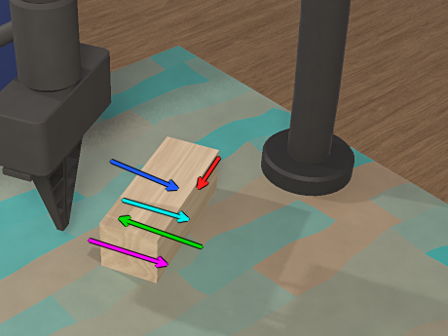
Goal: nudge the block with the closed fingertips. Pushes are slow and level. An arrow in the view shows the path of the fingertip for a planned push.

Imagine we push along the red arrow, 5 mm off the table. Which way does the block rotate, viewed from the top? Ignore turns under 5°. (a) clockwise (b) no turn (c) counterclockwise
b
